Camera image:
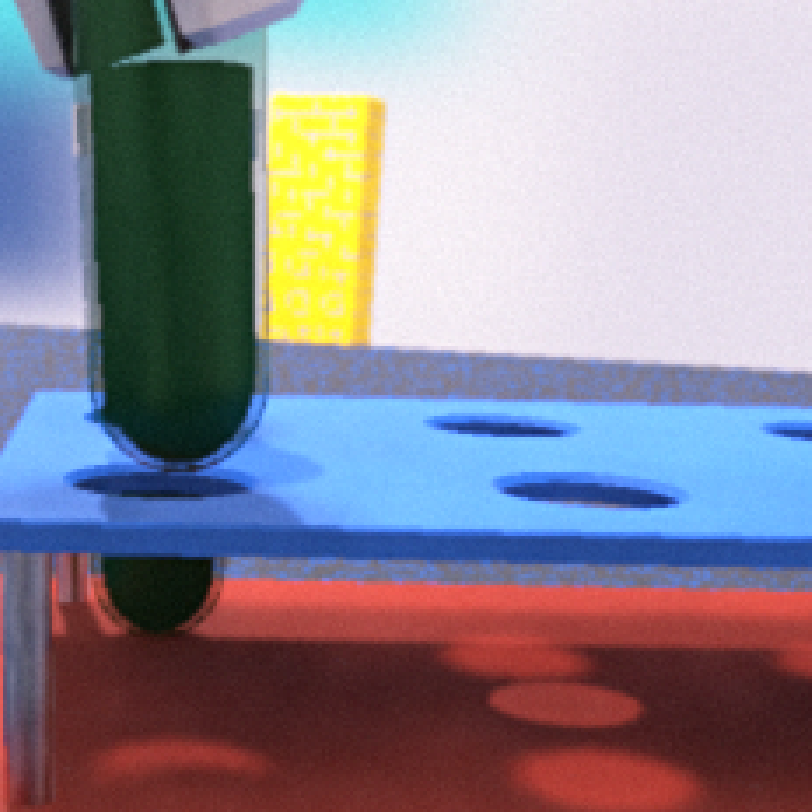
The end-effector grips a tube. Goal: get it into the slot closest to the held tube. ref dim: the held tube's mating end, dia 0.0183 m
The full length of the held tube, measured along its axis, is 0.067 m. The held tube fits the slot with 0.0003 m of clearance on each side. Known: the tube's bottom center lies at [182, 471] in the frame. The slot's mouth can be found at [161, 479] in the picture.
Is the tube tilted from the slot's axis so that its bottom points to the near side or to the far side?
Near side
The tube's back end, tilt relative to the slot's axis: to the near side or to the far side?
Far side
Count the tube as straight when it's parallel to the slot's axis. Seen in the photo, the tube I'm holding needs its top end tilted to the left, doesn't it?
No
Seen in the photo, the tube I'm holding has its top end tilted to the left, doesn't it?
Yes
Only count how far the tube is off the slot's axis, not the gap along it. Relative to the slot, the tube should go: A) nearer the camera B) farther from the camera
B
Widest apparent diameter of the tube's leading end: 35 px
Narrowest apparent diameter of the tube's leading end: 3 px
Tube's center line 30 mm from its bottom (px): [173, 153]
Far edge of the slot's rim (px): [162, 464]
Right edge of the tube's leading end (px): [199, 470]
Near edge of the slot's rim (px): [160, 496]
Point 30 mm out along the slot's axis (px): [168, 169]
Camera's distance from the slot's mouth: 16.5 cm
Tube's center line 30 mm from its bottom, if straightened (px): [190, 151]
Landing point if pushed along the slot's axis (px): [181, 487]
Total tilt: 6 degrees
